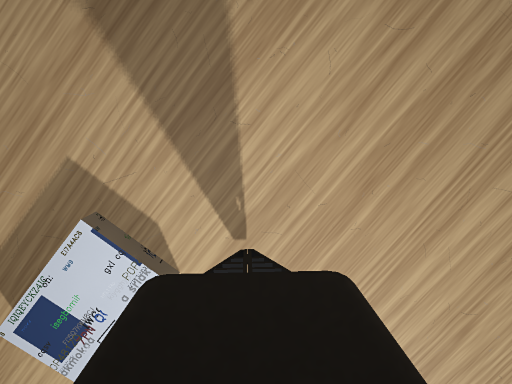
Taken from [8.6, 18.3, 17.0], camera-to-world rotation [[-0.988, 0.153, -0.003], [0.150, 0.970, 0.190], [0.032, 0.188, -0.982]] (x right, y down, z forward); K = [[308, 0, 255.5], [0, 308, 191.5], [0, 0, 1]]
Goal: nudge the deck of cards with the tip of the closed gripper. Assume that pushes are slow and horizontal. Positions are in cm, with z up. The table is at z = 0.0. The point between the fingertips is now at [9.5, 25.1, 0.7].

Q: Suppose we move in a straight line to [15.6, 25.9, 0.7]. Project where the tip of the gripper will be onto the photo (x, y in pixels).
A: [143, 286]

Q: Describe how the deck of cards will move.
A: It slides along with almost no turn.
